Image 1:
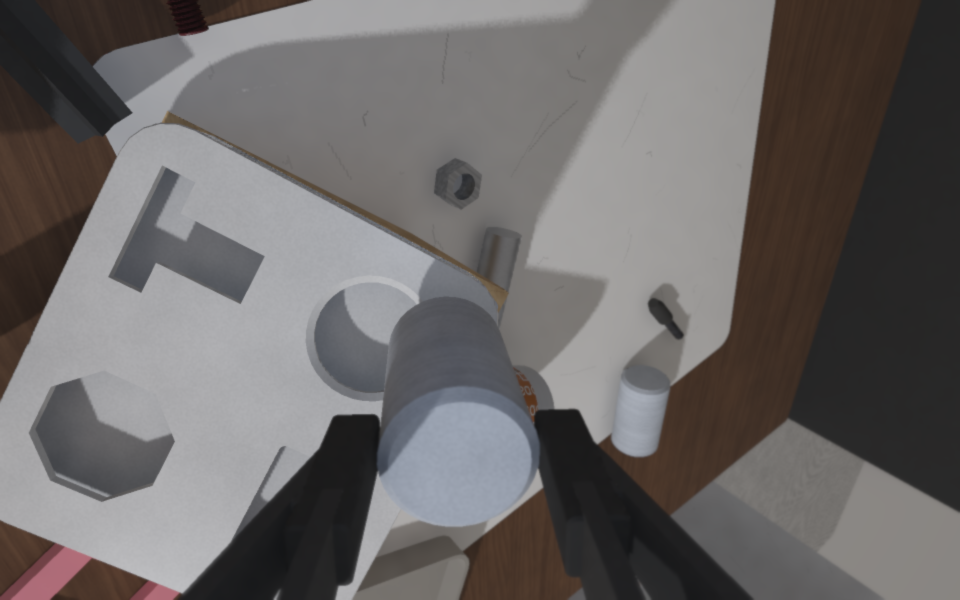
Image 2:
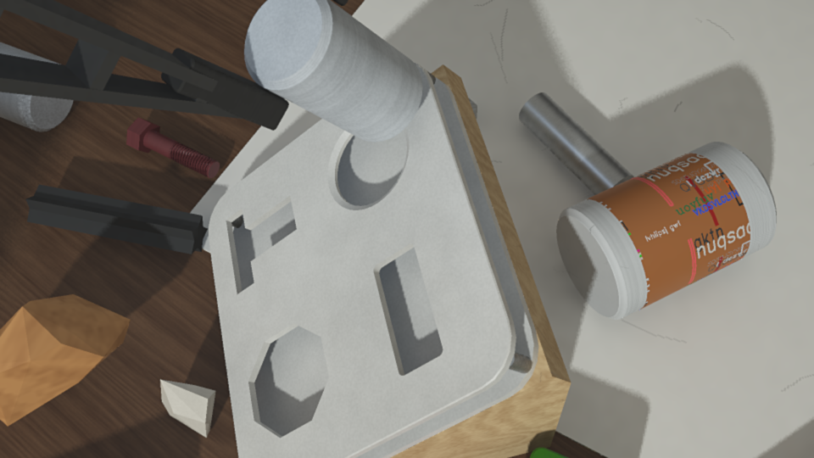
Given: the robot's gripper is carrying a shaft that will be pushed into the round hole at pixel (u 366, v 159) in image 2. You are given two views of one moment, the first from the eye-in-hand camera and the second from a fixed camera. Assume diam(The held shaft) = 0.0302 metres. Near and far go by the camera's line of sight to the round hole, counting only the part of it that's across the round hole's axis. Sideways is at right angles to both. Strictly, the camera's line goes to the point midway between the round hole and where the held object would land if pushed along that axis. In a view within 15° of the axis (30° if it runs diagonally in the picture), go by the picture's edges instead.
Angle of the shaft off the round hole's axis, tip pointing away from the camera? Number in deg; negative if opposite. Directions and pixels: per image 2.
+11

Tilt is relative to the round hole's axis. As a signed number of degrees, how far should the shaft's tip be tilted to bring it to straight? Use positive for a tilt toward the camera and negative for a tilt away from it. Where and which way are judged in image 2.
+11°

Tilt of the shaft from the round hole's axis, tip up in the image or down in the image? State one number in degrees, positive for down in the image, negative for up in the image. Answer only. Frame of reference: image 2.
-1

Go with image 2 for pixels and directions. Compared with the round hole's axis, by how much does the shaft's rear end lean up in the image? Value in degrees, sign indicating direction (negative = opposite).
-1

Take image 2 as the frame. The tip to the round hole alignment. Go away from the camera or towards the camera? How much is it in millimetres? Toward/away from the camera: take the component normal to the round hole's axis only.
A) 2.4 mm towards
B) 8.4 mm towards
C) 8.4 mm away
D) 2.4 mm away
D
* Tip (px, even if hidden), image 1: (445, 347)
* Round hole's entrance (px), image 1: (371, 339)
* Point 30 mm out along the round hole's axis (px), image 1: (361, 367)
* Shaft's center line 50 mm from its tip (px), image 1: (459, 454)
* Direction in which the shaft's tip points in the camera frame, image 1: [-0.10, -0.33, 0.94]
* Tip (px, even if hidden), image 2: (384, 98)
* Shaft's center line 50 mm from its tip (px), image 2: (290, 39)
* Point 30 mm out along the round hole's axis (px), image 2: (304, 125)
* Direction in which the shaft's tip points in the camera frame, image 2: [0.50, 0.20, 0.84]
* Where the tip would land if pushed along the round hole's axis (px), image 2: (401, 109)
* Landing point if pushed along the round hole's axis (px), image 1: (444, 340)

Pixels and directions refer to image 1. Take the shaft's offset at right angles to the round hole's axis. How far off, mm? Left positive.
-20.3 mm

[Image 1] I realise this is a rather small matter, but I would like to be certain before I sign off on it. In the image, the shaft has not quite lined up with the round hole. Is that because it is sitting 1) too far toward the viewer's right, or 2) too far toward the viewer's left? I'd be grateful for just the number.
1
